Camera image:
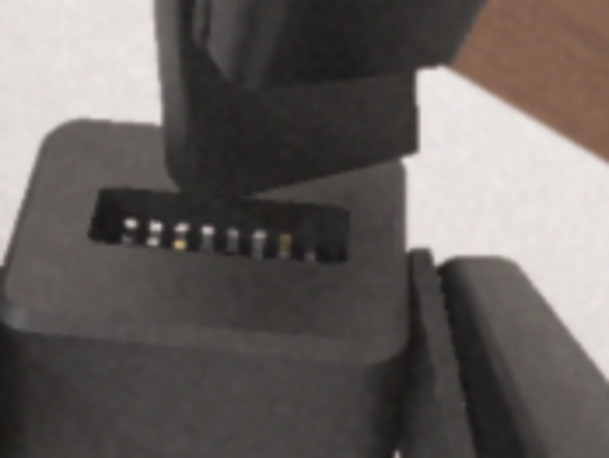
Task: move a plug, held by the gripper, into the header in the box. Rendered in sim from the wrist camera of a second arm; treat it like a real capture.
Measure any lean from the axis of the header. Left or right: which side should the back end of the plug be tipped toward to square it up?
Right
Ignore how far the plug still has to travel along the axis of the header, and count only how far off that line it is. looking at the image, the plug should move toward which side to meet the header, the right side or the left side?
the left side
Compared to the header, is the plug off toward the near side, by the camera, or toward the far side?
Toward the far side, 4.1 mm.
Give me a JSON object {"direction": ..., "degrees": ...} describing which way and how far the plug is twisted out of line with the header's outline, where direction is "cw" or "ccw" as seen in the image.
{"direction": "ccw", "degrees": 26}
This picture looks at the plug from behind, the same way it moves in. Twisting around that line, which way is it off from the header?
Counterclockwise.
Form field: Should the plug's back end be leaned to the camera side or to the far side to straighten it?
The back end should be leaned 7° to the camera side.
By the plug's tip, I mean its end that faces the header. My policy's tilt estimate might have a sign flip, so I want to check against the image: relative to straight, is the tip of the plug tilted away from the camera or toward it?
The tip is tilted toward the camera.
